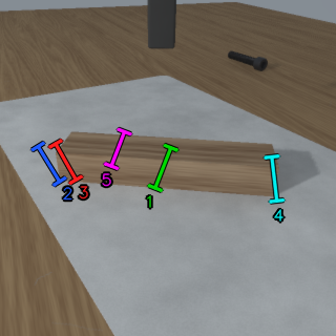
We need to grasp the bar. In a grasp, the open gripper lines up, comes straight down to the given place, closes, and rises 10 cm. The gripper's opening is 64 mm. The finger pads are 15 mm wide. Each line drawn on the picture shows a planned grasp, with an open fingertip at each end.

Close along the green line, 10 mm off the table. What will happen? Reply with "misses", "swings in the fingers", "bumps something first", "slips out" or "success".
success
